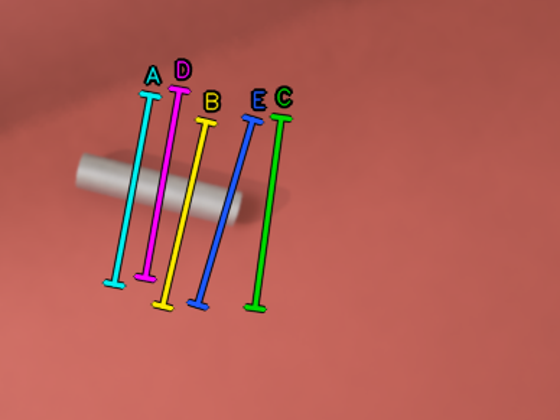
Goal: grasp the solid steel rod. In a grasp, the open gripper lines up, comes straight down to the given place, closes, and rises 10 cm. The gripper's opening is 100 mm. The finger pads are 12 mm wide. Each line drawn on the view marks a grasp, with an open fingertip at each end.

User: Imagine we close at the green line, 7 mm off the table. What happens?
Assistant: The fingers miss it, and close on air.
